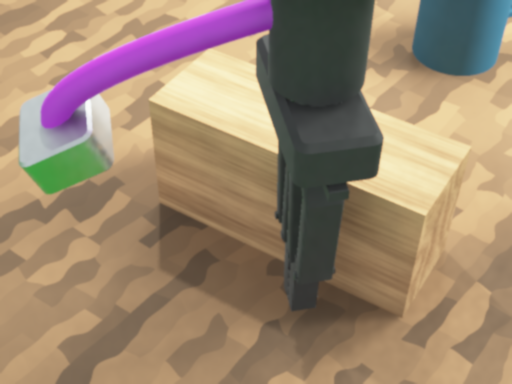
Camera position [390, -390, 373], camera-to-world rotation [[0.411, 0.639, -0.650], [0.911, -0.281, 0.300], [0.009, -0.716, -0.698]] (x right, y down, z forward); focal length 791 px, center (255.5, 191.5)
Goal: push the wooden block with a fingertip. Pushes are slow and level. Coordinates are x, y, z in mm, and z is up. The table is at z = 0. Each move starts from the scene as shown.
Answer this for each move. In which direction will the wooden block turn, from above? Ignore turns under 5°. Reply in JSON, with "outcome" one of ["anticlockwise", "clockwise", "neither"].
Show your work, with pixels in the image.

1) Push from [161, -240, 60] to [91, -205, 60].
Center of mass: [301, 176]
Path: [332, 260] to [327, 159]
Looking along the push, its line passes 15 mm right of the center of mass.
Pushing on the right turns it counterclockwise.
Answer: {"outcome": "anticlockwise"}

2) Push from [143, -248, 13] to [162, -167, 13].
Center of mass: [301, 176]
Path: [299, 296] to [436, 274]
Looking along the push, its line passes 67 mm right of the center of mass.
Pushing on the right turns it counterclockwise.
Answer: {"outcome": "anticlockwise"}
